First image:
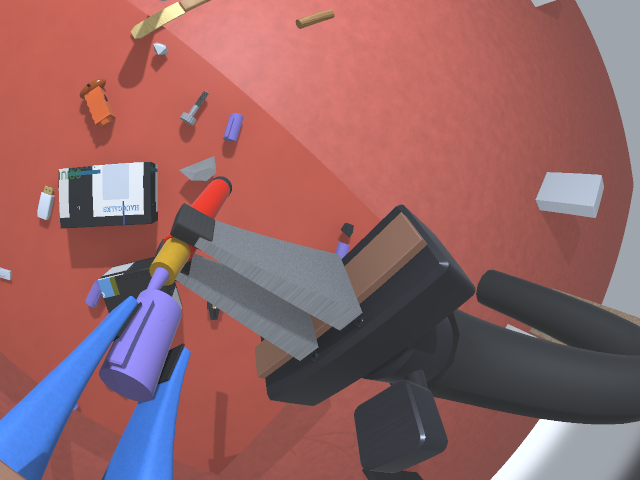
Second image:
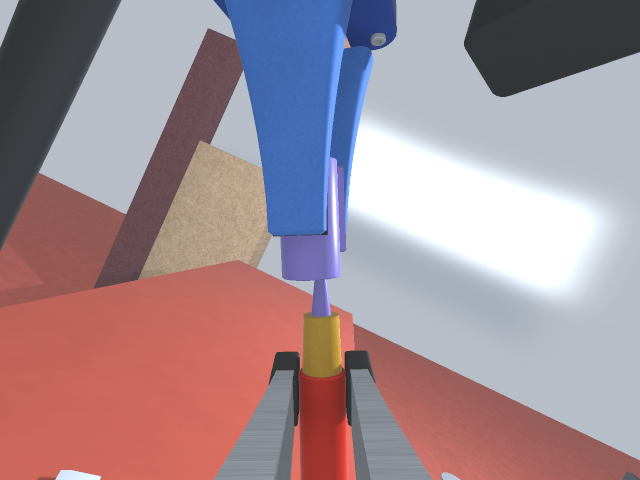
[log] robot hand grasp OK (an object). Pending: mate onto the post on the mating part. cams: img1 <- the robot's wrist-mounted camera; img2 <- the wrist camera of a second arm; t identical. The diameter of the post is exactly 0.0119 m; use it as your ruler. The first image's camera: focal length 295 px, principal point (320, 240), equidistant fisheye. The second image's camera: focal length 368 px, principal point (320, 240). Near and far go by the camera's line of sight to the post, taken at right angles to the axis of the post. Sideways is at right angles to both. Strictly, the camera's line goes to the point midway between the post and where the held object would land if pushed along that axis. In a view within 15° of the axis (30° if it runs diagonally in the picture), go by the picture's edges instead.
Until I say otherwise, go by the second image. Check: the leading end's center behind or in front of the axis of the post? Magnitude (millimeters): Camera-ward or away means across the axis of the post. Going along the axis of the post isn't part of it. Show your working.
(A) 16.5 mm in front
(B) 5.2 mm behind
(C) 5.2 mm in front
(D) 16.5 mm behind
The second image: leading end at (311, 276), post at (320, 277)
The first image: leading end at (159, 307), post at (150, 293)
Let g be the gap along the axis, d the offset away from the second image's camera, and s the offset to the right in the second image
s ≈ -2.6 mm
In the second image it looks 0.3 mm out along the axis: 0.99 g + 0.11 d = 0.3
In the first image it looks 5.3 mm across the axis (right is positive): -1.0 d - 0.05 s = 5.3
Solving: g = 0.9 mm, d = -5.2 mm
Answer: C
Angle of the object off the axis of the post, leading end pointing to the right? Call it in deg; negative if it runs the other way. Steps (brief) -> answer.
Leading end at (311, 276)
10 mm back along its center line: (310, 241)
If it were straight, that would be at (310, 241)
The difference has a component of 0.8 px to the left
At about 3.51 px/mm, that's 0.8 / 3.51 = 0.2 mm
Its tail end leans asin(0.2 / 10) = 1° that way, so its leading end points to the right
Answer: 1
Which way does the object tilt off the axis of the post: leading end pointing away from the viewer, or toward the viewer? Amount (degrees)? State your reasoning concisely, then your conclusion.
If it were straight, the object would be seen about 84° from end-on
It's seen about 82° from end-on
Its tail end leans 84 - 82 = 2° toward the viewer, so its leading end points away from the viewer
Answer: away, 2 degrees
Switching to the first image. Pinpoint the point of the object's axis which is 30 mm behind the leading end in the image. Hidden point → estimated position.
(128, 379)
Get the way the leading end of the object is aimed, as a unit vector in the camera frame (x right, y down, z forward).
[-0.05, -0.52, 0.85]
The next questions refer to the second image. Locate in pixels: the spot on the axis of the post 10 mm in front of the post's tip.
(319, 244)
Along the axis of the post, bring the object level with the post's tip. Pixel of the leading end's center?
(311, 279)
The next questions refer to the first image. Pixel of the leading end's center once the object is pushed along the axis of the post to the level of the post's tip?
(160, 305)
